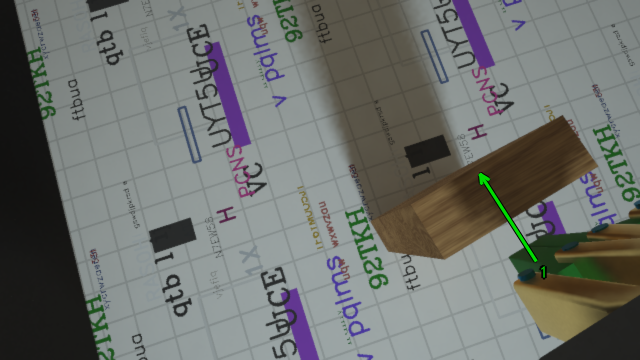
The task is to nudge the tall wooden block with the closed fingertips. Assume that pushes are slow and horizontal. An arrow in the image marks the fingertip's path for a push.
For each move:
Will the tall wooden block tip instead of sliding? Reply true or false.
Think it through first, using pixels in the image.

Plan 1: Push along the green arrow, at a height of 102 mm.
Center of mass: (451, 201)
Path: (535, 260) to (480, 174)
The push is 102 mm up, and the edge of the base is 11 mm past the center of mass.
Tipping takes table friction over about 0.1, and most tables have more.
Answer: true
